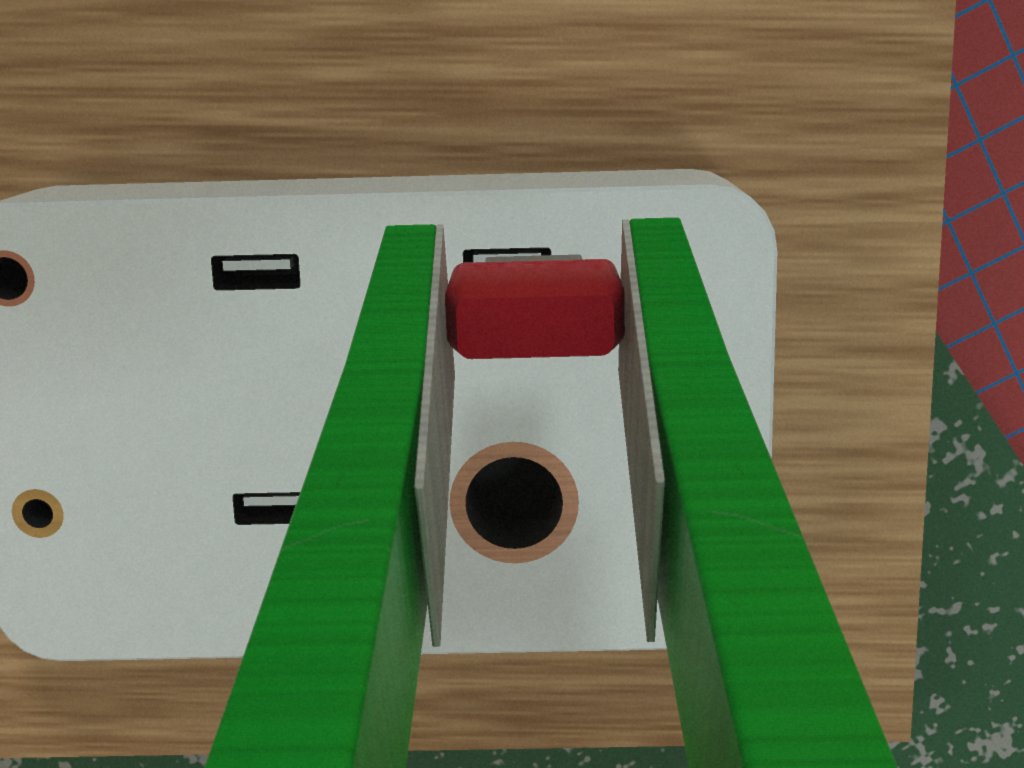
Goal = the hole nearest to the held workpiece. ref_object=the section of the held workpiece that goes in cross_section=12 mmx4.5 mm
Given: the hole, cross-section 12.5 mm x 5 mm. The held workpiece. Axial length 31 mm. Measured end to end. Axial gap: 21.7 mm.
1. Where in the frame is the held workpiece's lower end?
(533, 273)

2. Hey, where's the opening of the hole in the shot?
(507, 265)

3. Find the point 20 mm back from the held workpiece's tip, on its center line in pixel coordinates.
(534, 305)

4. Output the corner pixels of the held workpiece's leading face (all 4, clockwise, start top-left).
(485, 256), (581, 254), (582, 289), (486, 292)

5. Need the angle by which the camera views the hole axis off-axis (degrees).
10°

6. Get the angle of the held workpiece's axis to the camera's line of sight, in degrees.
10°

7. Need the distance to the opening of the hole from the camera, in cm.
18.1 cm

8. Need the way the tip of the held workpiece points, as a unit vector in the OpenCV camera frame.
[0.01, -0.26, 0.96]

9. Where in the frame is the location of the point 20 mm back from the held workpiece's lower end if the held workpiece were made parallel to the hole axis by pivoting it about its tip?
(534, 305)

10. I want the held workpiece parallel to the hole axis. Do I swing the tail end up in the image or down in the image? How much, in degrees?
0°

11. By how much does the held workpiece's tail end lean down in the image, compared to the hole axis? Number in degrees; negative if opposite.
0

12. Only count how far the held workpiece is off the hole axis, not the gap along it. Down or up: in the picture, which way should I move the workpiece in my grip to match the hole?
down

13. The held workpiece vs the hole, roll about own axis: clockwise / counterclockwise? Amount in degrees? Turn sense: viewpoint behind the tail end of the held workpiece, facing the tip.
0°

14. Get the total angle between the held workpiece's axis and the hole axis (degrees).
0°
